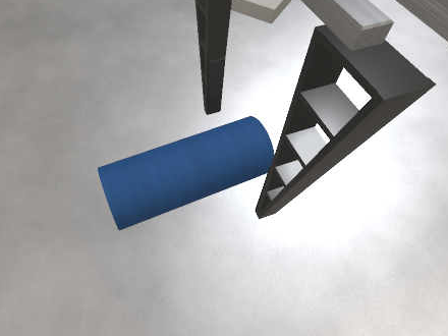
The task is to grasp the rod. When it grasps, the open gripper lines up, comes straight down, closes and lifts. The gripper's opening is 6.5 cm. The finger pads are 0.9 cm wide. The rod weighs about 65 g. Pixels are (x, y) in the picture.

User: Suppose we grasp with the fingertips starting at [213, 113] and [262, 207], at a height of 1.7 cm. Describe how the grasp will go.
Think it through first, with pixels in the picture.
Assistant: Way in: clear.
The fingers overlap it by 1.7 cm from their tips.
Width at the pads: 3.2 cm
Once gripped, the pads press on it about 5° from head-on.
Weight: about 65 g
Center of mass: [187, 170], 2.8 cm horizontally from the middle of where it's gripped
The pads can hold that.
Answer: It's held firmly, and lifts cleanly.
